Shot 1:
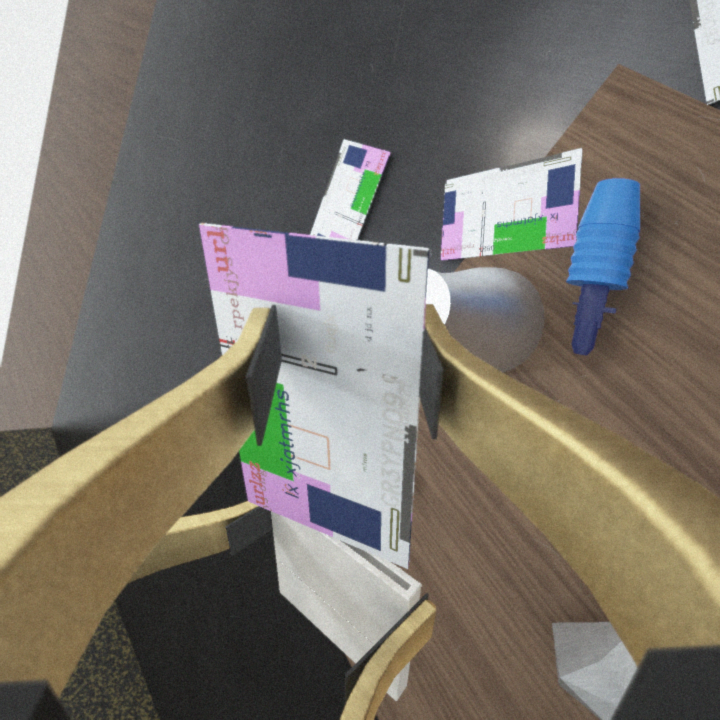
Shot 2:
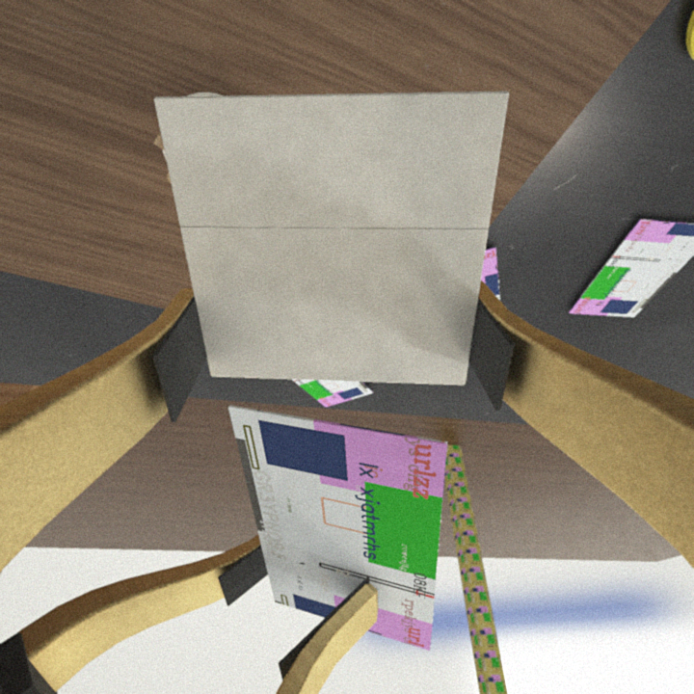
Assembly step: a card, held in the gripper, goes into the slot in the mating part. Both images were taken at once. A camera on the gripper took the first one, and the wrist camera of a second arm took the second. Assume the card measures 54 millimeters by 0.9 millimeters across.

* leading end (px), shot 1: [322, 531]
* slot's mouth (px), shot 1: [337, 533]
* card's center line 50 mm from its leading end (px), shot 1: [311, 386]
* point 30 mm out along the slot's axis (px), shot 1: [336, 461]
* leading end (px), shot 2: [329, 422]
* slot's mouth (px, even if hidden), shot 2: [336, 373]
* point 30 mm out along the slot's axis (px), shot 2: [339, 465]
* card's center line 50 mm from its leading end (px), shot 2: [342, 556]
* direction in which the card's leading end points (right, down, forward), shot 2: [-0.05, -0.87, -0.49]
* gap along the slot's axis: 9 mm
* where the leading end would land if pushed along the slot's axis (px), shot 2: [328, 392]
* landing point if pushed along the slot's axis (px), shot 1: [322, 550]

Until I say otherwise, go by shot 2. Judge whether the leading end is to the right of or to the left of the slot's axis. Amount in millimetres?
left, 2 mm

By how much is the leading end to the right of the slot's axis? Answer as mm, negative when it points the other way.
-2

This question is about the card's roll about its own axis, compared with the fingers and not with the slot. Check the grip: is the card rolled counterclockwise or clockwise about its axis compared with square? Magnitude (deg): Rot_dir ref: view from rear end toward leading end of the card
clockwise, 29°

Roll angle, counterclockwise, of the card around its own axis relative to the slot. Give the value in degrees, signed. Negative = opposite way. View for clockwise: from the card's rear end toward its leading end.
13

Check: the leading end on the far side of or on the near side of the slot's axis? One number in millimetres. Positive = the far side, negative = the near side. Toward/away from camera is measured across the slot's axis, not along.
-7

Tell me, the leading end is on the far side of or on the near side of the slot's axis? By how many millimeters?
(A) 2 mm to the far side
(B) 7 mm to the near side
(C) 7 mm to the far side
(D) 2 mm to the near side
B

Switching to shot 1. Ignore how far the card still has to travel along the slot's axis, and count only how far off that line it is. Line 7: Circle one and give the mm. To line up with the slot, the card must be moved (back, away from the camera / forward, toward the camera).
Back, away from the camera, 6 mm

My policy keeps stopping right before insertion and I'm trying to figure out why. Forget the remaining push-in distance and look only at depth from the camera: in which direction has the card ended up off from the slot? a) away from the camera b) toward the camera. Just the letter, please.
b
